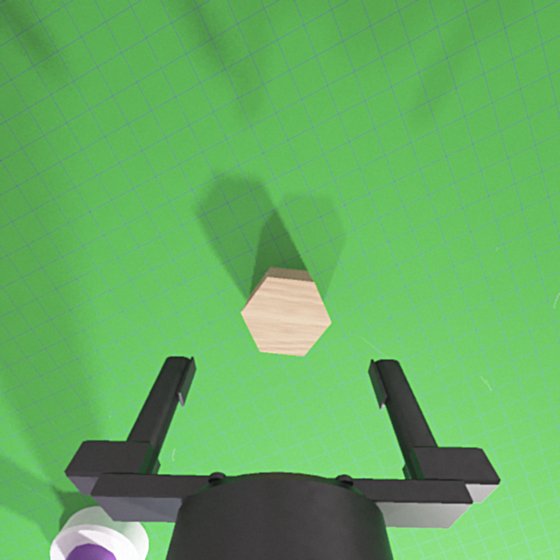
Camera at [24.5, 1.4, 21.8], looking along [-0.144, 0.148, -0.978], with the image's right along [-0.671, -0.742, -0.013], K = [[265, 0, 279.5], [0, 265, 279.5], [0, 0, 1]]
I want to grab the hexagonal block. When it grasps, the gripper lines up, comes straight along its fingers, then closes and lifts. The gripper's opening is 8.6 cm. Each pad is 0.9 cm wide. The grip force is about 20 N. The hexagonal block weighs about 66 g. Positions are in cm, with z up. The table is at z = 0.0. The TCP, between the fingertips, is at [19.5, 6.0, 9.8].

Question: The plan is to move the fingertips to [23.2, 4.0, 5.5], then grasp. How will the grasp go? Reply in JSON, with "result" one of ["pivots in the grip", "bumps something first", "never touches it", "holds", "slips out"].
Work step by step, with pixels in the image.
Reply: Open fingertips: [197, 269] and [336, 270]
Their height above the table: 5.5 cm
Way in: clear.
Between the pads: nothing. They close 3.2 cm to the side of it.
Answer: {"result": "never touches it"}

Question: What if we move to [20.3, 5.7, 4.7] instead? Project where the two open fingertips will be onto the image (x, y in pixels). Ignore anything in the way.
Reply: [215, 314] and [342, 315]

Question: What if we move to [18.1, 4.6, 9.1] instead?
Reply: [238, 357] and [403, 360]

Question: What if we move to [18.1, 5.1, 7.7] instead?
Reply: [235, 351] and [385, 353]

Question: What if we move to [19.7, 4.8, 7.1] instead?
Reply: [221, 324] and [368, 326]

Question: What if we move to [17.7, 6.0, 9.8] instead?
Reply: [221, 388] and [391, 390]

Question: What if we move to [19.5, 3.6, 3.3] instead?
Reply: [247, 296] and [366, 298]

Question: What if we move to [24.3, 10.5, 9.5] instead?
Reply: [68, 350] and [238, 352]
